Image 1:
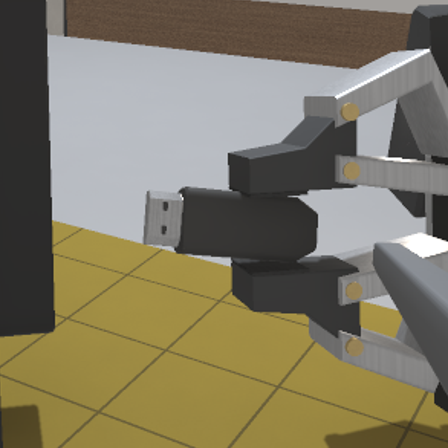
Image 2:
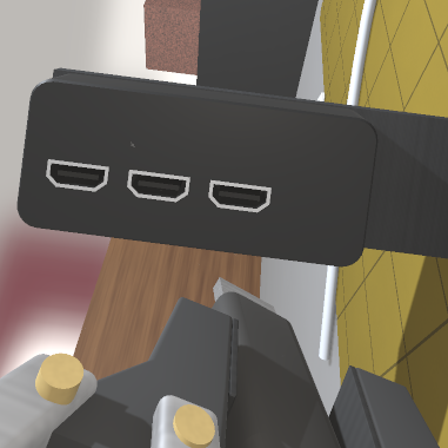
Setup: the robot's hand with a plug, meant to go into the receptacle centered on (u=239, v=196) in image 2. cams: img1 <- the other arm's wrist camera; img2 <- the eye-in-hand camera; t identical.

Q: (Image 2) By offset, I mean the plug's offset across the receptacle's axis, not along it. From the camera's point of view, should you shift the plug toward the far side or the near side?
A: The near side

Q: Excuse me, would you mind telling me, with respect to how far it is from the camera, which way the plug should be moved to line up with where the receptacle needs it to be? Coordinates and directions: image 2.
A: Nearer the camera

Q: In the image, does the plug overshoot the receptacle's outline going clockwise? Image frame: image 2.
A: Yes.

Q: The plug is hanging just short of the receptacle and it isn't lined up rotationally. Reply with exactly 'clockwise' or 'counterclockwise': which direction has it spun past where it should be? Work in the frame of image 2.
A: clockwise

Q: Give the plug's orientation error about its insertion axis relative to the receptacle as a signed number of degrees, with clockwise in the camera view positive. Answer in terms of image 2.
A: 25°

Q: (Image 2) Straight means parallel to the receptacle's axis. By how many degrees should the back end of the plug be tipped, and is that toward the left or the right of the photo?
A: 9°, toward the left.

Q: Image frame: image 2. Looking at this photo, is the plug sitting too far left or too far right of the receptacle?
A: It's sitting too far right.

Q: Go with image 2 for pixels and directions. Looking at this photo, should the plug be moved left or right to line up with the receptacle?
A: It should be moved left.
